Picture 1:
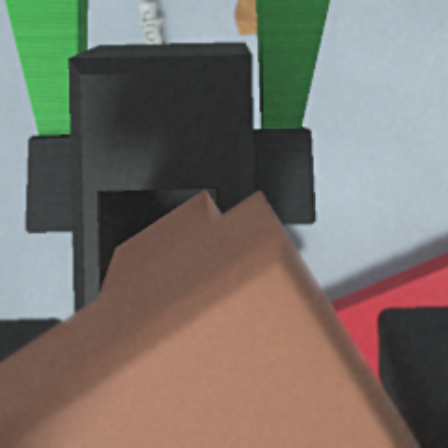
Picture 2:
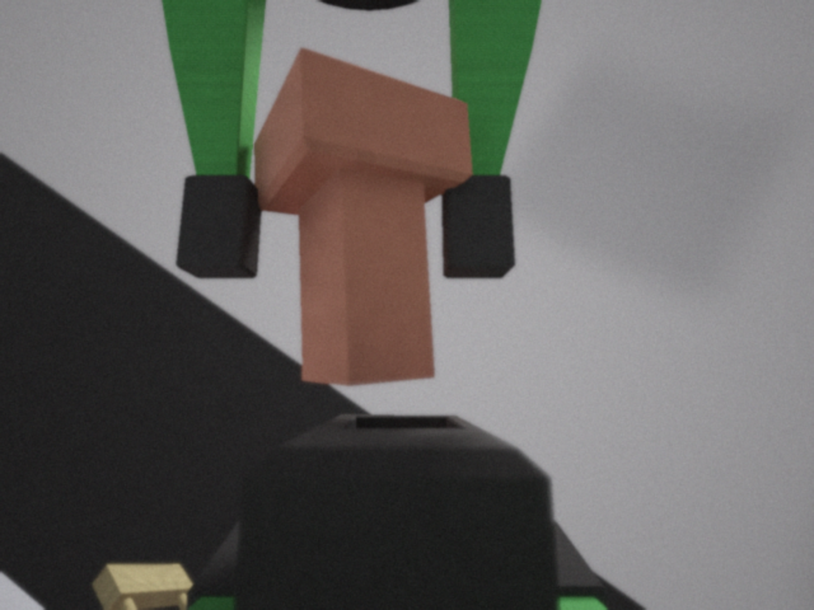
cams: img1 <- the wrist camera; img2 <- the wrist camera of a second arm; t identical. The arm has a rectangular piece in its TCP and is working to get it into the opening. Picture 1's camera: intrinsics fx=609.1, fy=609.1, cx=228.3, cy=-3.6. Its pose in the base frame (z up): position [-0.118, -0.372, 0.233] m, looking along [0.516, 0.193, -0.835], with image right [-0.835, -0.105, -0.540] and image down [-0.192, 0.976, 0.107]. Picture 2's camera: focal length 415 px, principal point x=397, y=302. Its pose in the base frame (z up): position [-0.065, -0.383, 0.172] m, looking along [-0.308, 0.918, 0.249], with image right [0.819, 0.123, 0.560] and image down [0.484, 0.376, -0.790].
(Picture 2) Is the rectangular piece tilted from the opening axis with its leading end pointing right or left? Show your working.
Leading end at x=364, y=379
30 mm back along its center line: x=356, y=187
If it were straight, that would be at x=367, y=193
The difference has a component of 10.1 px left
At about 6.22 px/mm, that's 10.1 / 6.22 = 1.6 mm
Its tail end leans asin(1.6 / 30) = 3° that way, so its leading end points right
Answer: Right
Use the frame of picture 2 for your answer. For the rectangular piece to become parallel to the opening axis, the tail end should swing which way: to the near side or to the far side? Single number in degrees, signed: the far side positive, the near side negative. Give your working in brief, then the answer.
If it were straight, the rectangular piece would be seen about 91° from end-on
It's seen about 86° from end-on
Its tail end leans 91 - 86 = 5° to the near side, so its leading end points to the far side
Answer: +5
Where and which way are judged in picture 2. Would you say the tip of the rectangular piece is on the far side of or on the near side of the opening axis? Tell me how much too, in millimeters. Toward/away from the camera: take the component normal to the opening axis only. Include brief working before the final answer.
Picture 2: leading end at x=364, y=379, opening at x=401, y=421
Picture 1: leading end at x=199, y=281, opening at x=159, y=268
Let g be the gap along the axis, d the offset away from picture 2's camera, and s the offset to the right in picture 2
s ≈ -5.7 mm
In picture 2 it looks 6.1 mm out along the axis: 1.0 g + 0.08 d = 6.1
In picture 1 it looks 0.6 mm out along the axis: 0.42 g + 0.88 d + 0.24 s = 0.6
Solving: g = 6.2 mm, d = -0.7 mm
Answer: Near side, 0.7 mm
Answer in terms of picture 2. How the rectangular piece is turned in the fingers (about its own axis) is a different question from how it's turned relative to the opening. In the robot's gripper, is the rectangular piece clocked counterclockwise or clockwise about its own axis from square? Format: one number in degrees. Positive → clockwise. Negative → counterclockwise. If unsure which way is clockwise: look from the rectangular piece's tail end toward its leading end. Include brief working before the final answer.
Across its leading end, its midline runs from x=322, y=383 to x=401, y=375
Square in the fingers, that would run from x=320, y=381 to x=407, y=377
So it's rolled about 31° counterclockwise
Answer: -31
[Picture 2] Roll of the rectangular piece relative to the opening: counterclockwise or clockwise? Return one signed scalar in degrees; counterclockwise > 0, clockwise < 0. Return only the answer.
+31
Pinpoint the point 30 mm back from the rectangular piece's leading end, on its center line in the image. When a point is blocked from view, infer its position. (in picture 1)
x=208, y=433
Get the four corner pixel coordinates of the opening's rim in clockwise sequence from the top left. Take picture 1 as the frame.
x=98, y=192, x=215, y=189, x=219, y=343, x=102, y=347
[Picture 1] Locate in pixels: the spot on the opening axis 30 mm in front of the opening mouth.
x=126, y=427
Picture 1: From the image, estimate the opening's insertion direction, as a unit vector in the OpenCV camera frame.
[-0.02, 0.00, 1.00]
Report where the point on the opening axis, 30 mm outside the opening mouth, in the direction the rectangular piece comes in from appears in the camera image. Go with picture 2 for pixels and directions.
x=401, y=231
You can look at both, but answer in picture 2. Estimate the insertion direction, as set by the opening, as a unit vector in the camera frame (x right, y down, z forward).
[0.00, 0.98, -0.19]
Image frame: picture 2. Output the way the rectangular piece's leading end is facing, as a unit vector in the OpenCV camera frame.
[0.05, 0.99, -0.11]
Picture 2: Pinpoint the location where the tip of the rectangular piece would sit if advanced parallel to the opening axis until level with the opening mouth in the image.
x=363, y=422
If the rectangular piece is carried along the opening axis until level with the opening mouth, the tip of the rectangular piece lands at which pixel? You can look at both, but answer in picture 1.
x=201, y=259
